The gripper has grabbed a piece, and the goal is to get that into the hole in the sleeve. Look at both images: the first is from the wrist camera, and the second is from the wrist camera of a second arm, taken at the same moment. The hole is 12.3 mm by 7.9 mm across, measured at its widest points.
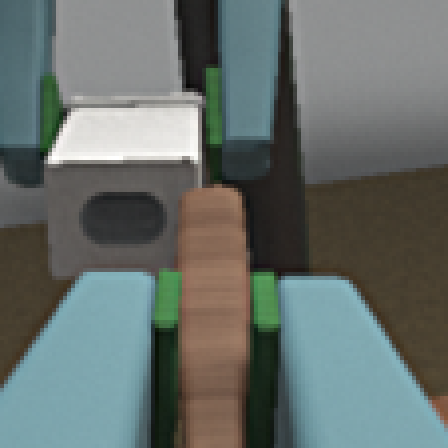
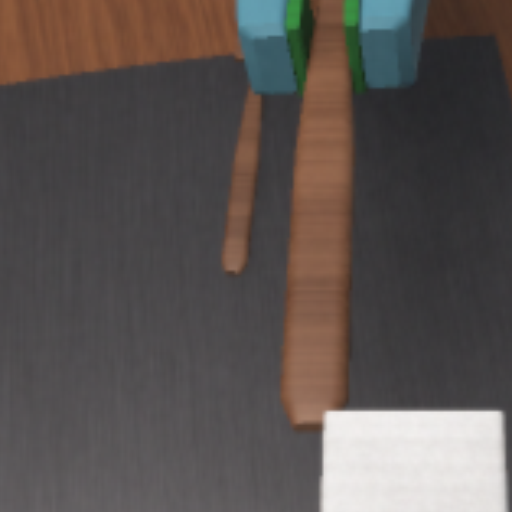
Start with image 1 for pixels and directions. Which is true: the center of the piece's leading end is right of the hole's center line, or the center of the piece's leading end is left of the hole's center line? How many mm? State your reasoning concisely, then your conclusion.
Leading end at (210, 196), hole at (122, 218)
Gap along the axis ≈ 0.5 mm
Pushed straight in, it lands at (210, 195)
Its miss has a component of 84.2 px right
Scale that way ≈ 7.1 px/mm
Offset = 84.2 / 7.1 = 11.9 mm
Final answer: 11.9 mm right
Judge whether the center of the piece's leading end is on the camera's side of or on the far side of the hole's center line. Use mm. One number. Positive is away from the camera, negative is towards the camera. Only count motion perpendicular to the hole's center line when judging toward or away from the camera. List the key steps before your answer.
Image 1: leading end at (210, 196), hole at (122, 218)
Image 2: leading end at (313, 427), hole at (413, 442)
Let g be the gap along the axis, d the offset away from image 1's camera, and s the offset to the right in image 1
s ≈ 11.8 mm
In image 1 it looks -5.8 mm out along the axis: 0.29 g + 0.95 d - 0.1 s = -5.8
In image 2 it looks 1.9 mm out along the axis: 0.89 g - 0.44 d - 0.07 s = 1.9
Solving: g = 0.6 mm, d = -5.0 mm
Final answer: -5.0
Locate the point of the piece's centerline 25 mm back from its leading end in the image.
(211, 251)
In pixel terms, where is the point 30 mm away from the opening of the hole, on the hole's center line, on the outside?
(107, 288)
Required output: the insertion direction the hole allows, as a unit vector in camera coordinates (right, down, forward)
[0.01, -0.23, 0.97]
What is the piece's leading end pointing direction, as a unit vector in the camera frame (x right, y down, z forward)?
[0.01, -0.23, 0.97]
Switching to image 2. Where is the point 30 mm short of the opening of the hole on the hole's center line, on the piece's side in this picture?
(412, 250)
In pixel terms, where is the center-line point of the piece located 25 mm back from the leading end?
(319, 264)
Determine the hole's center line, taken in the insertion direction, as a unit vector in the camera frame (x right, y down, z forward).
[0.00, 0.91, -0.41]
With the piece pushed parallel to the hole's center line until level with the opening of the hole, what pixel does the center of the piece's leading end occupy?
(313, 431)
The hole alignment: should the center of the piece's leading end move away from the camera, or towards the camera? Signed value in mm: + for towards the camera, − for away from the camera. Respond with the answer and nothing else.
-2.5
